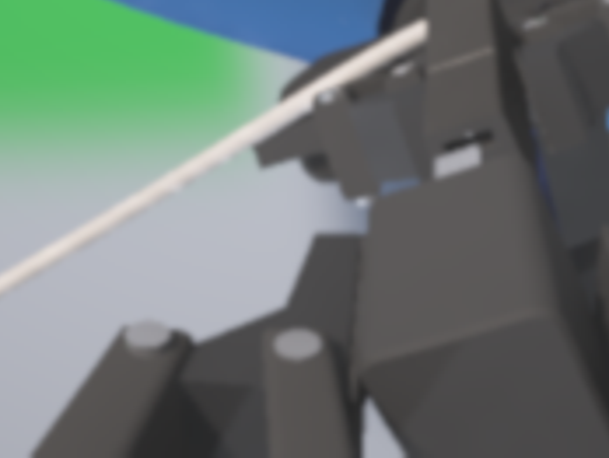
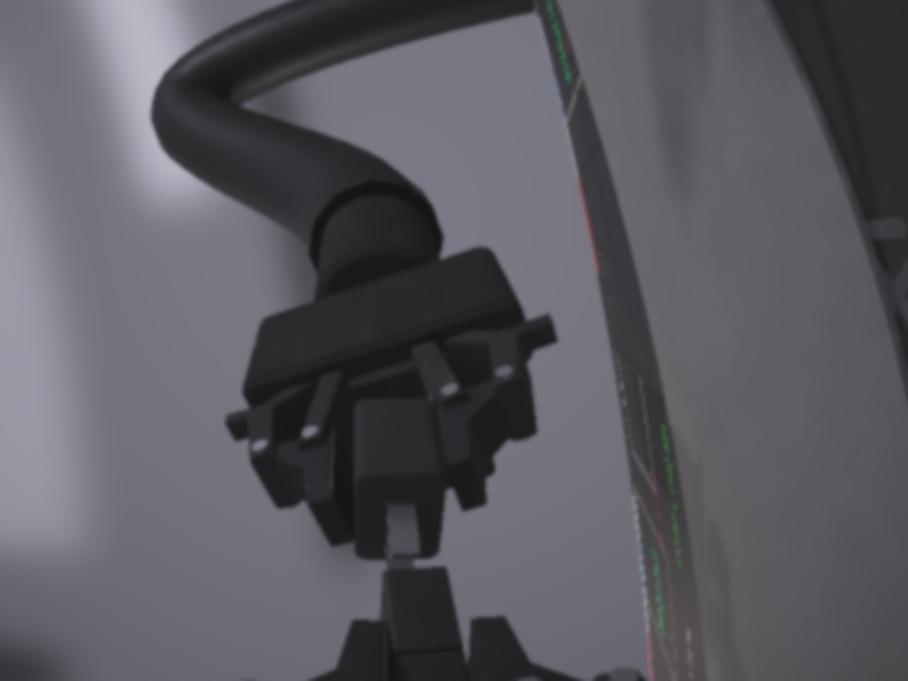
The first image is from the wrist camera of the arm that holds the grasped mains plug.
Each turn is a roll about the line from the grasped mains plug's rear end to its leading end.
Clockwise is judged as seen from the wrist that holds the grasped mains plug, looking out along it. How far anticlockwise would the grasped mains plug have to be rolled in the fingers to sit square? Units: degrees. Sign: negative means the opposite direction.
-21
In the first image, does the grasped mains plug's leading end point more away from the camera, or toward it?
Away
